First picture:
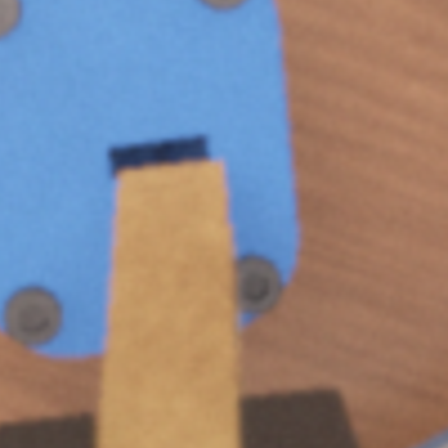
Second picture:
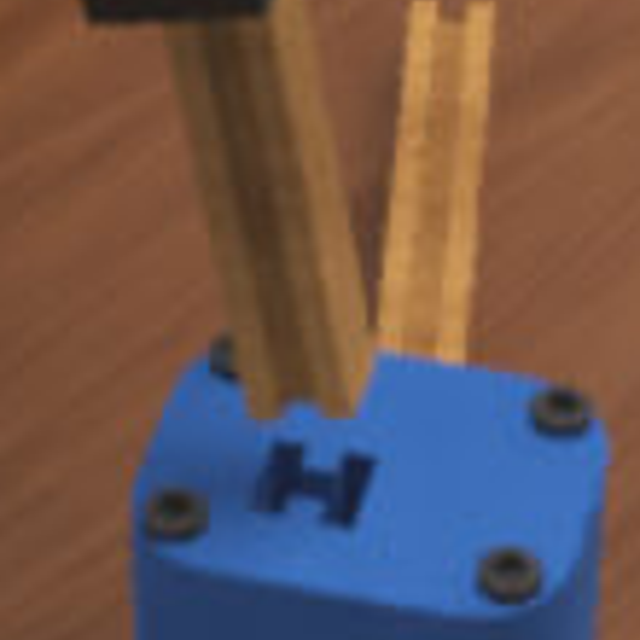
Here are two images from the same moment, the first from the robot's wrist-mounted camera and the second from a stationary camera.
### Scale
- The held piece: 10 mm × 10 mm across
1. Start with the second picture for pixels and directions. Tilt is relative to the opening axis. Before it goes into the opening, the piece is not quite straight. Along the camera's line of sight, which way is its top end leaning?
Away from the camera

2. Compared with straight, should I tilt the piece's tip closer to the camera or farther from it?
Farther from the camera.

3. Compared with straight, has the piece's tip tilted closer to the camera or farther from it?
Closer to the camera.

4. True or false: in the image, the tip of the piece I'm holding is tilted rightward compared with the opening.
True

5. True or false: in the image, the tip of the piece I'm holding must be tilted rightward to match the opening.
False

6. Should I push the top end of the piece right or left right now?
Right
